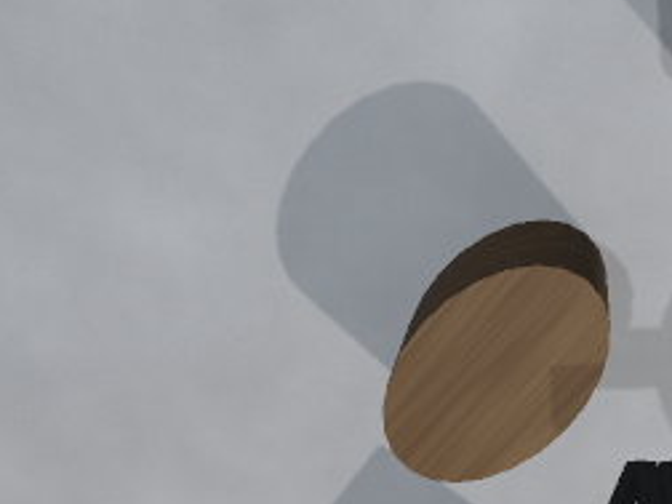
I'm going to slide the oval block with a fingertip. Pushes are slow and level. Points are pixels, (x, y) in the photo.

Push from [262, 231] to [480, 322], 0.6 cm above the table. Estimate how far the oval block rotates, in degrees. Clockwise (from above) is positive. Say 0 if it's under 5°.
0
